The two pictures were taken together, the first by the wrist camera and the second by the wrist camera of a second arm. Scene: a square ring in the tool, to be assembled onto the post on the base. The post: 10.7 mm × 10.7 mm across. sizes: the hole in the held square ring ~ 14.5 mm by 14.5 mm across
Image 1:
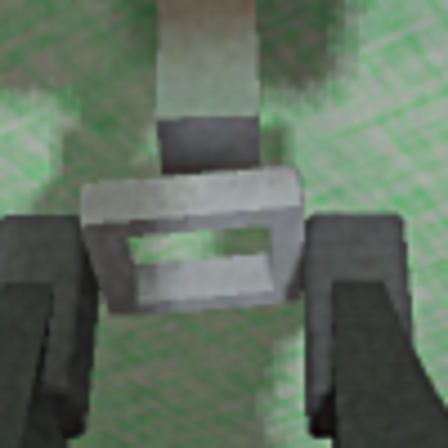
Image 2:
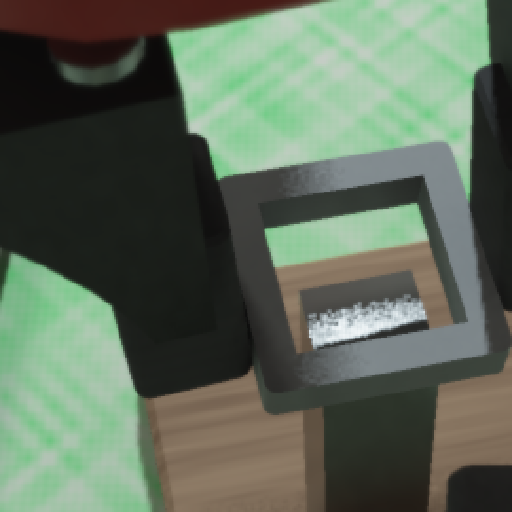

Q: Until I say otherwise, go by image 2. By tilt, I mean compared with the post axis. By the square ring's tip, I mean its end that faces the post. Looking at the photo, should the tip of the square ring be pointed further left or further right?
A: It should be pointed further right.
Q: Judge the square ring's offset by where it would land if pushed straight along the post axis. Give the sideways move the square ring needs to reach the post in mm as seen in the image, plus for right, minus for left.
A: +1.0 mm
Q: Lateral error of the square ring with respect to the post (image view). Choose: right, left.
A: Left
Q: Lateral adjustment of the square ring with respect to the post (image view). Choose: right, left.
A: Right
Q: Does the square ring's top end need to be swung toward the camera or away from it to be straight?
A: The top end needs to be swung away from the camera.
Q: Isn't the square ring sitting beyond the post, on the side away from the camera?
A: No
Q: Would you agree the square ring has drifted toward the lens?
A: Yes
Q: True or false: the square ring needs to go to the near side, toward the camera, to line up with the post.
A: False
